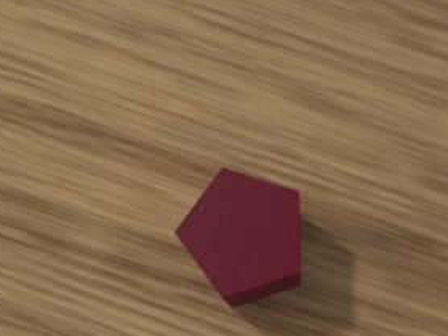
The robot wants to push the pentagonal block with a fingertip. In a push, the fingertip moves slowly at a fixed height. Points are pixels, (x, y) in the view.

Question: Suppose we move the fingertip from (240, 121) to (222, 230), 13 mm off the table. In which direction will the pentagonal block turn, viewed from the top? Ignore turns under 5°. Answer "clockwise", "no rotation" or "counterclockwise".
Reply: counterclockwise

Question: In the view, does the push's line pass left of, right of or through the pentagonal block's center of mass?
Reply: Left of it

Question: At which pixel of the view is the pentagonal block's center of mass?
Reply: (247, 241)
